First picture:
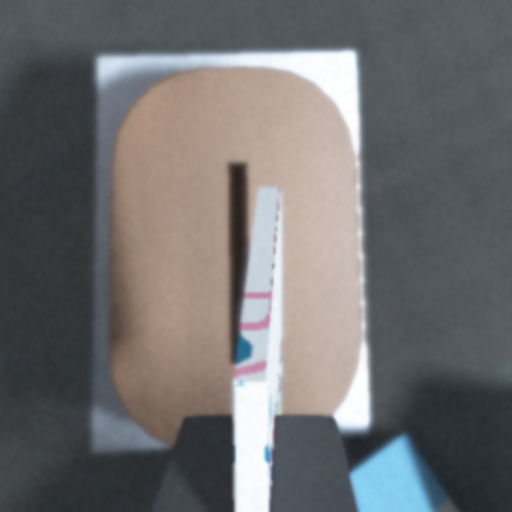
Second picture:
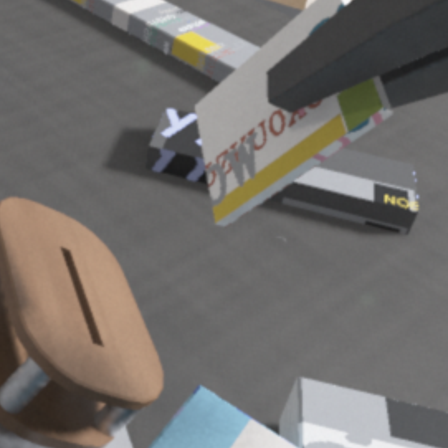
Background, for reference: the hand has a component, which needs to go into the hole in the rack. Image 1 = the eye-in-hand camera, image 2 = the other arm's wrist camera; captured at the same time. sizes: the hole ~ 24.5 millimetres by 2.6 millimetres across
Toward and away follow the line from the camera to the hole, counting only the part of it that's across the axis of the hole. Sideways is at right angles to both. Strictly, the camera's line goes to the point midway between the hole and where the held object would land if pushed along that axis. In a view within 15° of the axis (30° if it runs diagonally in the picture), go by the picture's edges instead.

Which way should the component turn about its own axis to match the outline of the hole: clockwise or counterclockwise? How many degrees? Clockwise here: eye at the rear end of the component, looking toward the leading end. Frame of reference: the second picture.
0 deg
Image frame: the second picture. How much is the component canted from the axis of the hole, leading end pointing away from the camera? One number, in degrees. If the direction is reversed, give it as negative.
20
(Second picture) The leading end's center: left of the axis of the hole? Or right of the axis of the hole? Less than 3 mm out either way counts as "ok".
ok
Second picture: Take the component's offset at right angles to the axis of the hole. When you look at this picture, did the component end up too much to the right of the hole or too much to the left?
right
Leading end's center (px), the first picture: (270, 306)
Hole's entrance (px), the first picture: (239, 260)
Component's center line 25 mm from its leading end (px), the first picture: (256, 483)
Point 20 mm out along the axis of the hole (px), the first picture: (250, 279)
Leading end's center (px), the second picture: (208, 163)
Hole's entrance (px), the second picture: (80, 293)
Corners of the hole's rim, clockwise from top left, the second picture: (59, 245), (70, 250), (104, 347), (92, 343)
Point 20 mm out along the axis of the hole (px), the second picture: (149, 217)
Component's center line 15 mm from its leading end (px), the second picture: (273, 113)
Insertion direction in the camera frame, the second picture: [-0.59, 0.72, 0.37]
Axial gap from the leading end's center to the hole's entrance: 34 mm
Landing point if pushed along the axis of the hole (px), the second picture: (85, 298)
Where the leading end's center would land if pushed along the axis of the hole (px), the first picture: (245, 268)
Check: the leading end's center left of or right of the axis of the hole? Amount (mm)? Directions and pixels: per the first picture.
Right, 1 mm
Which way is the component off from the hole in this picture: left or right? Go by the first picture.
right
